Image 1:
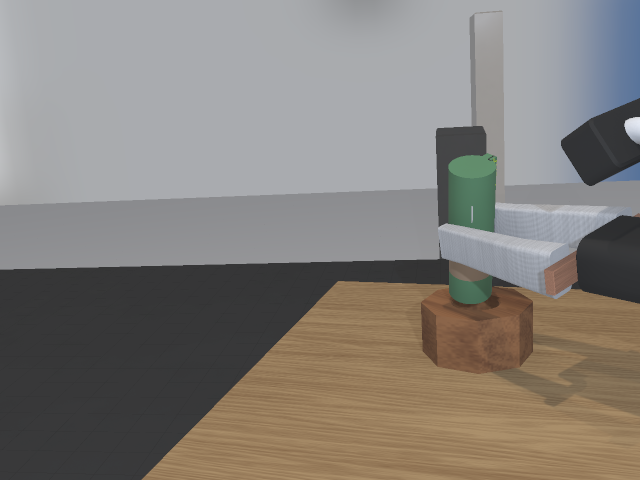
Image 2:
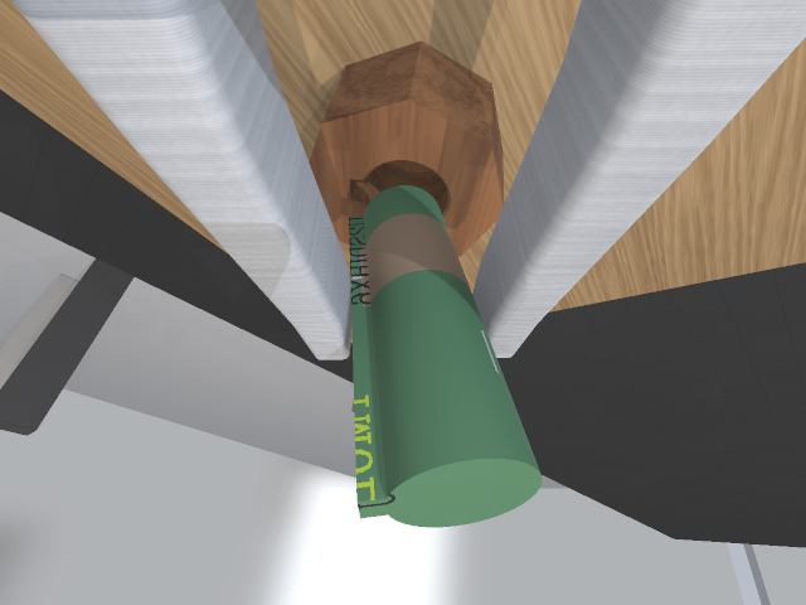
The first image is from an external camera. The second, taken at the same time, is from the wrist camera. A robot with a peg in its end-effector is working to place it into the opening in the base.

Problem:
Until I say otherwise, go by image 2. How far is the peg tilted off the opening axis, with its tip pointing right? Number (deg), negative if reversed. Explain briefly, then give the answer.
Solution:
Tip at (402, 222)
50 mm back along its center line: (423, 318)
If it were straight, that would be at (380, 345)
The difference has a component of 36.4 px right
At about 3.58 px/mm, that's 36.4 / 3.58 = 10.2 mm
Its rear end leans asin(10.2 / 50) = 12° that way, so its tip points left
Final answer: -12
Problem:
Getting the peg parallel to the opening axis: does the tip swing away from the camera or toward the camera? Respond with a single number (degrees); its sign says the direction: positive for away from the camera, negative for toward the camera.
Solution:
-16
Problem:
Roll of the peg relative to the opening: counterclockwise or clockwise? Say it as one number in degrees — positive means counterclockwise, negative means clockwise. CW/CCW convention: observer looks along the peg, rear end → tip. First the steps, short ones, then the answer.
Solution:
Across its tip, its midline runs from (356, 225) to (447, 219)
Matched to the opening, that would run from (356, 223) to (446, 221)
So it's rolled about 4° counterclockwise
Final answer: +4
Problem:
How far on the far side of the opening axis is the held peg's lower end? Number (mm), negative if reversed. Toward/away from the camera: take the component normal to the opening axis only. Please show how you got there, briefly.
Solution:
Image 2: tip at (402, 222), opening at (404, 199)
Image 1: tip at (470, 290), opening at (475, 302)
Let g be the gap along the axis, d the offset away from image 2's camera, and s the offset to the right in image 2
s ≈ 0.5 mm
In image 2 it looks 8.2 mm out along the axis: 0.67 g + 0.74 d = 8.2
In image 1 it looks 7.7 mm out along the axis: 0.94 g + 0.25 d - 0.22 s = 7.7
Solving: g = 7.1 mm, d = 4.7 mm
Final answer: +4.7
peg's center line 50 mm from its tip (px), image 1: (471, 229)
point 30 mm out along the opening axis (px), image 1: (474, 259)
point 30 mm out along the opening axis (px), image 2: (393, 263)
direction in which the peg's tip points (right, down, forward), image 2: [-0.12, -0.66, 0.74]
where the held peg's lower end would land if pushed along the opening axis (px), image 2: (404, 209)
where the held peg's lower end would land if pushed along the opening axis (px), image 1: (470, 300)
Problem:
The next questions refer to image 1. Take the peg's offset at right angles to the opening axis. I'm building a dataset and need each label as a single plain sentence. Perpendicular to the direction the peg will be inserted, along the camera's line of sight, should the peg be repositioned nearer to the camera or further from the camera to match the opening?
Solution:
It should be repositioned nearer to the camera.
